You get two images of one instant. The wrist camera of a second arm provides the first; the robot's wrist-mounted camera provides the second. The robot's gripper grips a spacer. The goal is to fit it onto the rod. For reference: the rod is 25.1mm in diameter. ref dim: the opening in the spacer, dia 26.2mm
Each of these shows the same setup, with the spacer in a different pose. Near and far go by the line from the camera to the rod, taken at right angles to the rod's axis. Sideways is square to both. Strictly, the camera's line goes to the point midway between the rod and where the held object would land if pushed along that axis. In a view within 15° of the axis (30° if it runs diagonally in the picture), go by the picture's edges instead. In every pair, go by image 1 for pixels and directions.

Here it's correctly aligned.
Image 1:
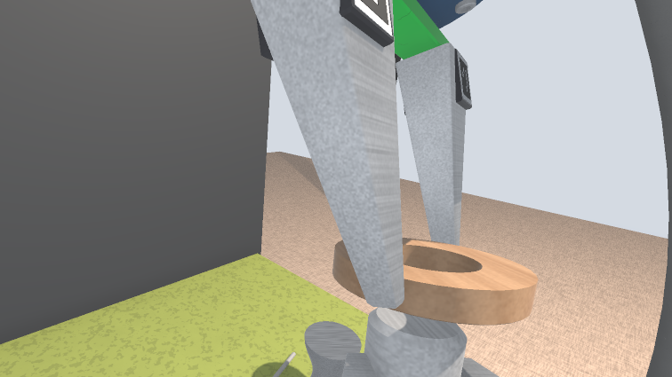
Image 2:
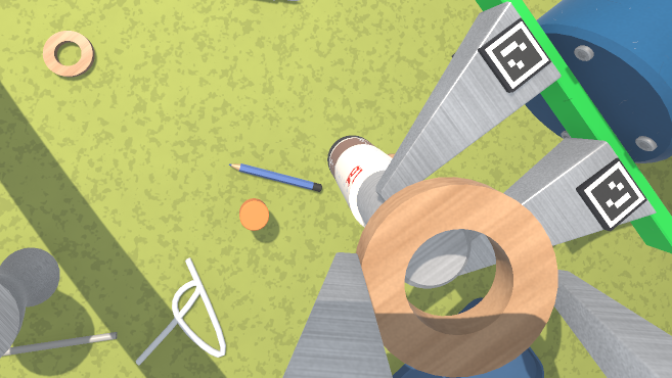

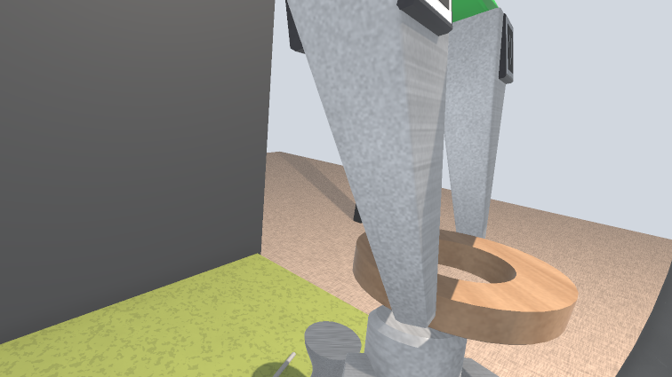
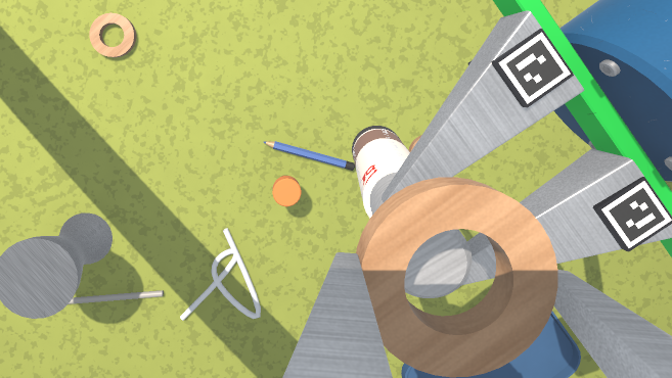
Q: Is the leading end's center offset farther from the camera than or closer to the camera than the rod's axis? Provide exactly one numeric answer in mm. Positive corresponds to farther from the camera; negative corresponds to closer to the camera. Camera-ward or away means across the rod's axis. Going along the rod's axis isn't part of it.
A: -1.6
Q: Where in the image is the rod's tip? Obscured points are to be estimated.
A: [416, 318]
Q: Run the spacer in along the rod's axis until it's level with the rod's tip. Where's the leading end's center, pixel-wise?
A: [439, 327]

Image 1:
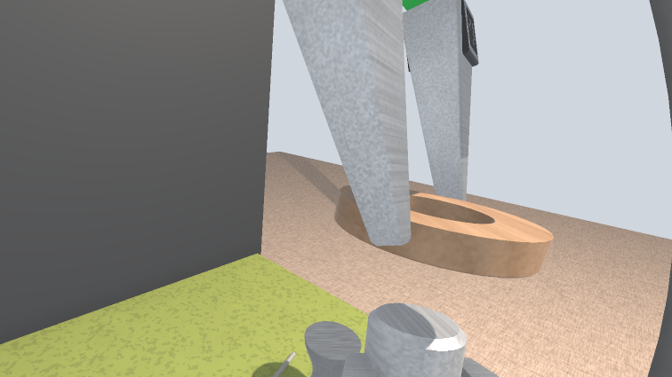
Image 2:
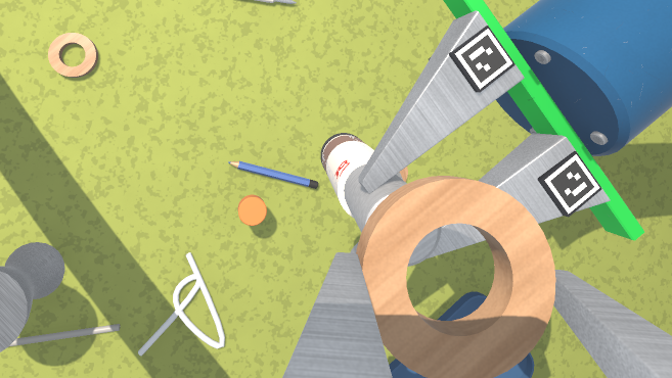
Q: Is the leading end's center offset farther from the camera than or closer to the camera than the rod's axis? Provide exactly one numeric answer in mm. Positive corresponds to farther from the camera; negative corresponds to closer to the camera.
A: -2.9
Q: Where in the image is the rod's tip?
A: [416, 318]
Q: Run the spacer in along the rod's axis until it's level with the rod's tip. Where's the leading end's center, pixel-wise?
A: [413, 322]

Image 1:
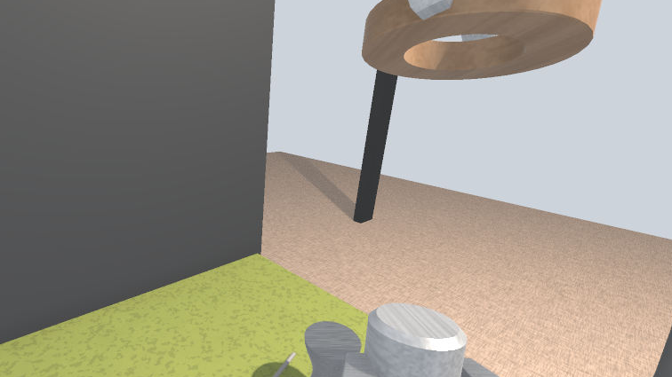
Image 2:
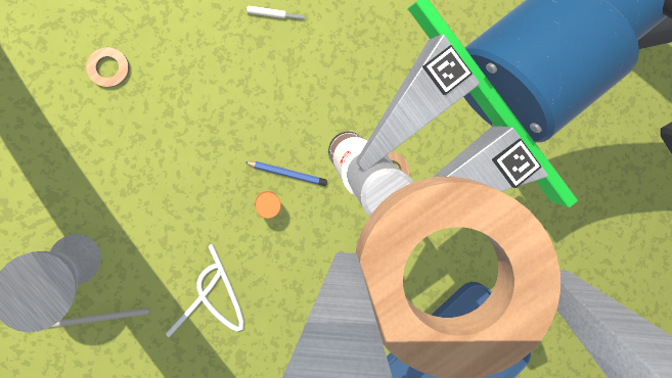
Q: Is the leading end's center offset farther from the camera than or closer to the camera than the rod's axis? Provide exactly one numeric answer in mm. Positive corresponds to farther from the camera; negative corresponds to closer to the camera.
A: 2.6
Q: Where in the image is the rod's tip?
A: [416, 318]
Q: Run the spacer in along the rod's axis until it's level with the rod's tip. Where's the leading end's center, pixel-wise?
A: [422, 316]

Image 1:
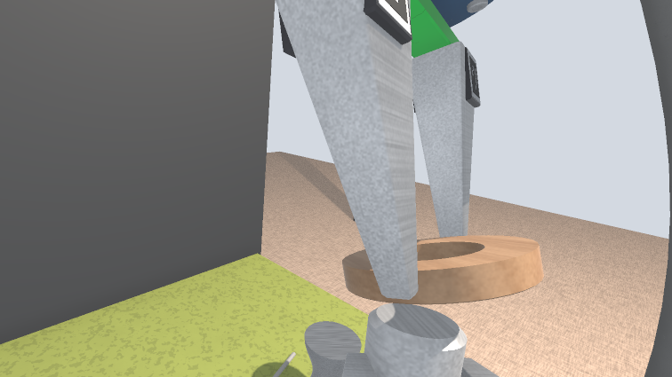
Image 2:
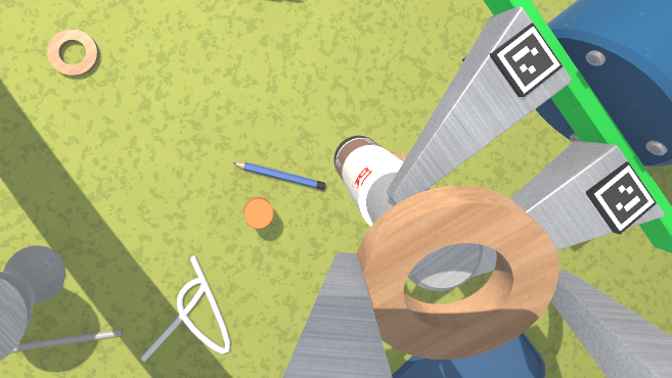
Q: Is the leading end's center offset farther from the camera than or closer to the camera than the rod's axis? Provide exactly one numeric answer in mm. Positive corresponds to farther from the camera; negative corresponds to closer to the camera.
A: 3.8
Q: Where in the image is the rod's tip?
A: [416, 318]
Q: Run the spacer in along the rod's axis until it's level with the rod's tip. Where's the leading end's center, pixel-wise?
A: [427, 316]

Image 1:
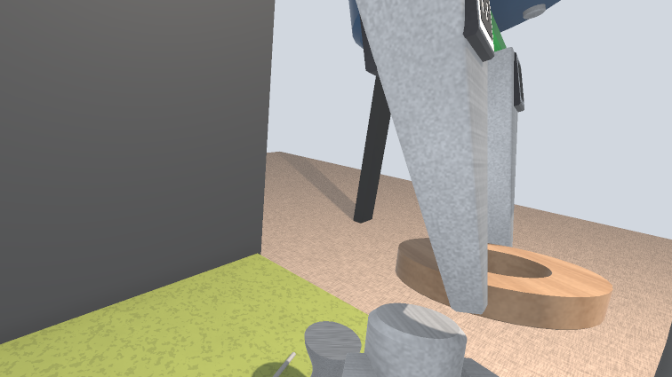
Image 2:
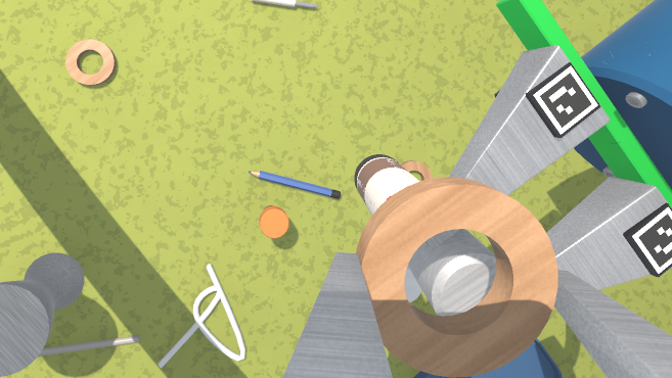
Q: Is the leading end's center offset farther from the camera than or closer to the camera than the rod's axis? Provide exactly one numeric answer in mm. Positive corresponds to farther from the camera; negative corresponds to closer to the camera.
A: 12.3
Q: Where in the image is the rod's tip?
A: [416, 318]
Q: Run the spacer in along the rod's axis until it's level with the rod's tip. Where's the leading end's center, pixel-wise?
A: [479, 318]
